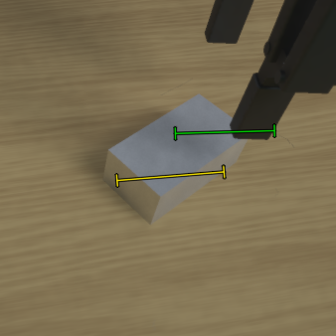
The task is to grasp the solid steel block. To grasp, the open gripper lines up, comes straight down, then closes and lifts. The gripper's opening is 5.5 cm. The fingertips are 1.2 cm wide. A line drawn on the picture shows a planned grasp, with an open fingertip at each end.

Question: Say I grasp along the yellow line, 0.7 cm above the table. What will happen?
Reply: A finger hits the solid steel block on the way in.
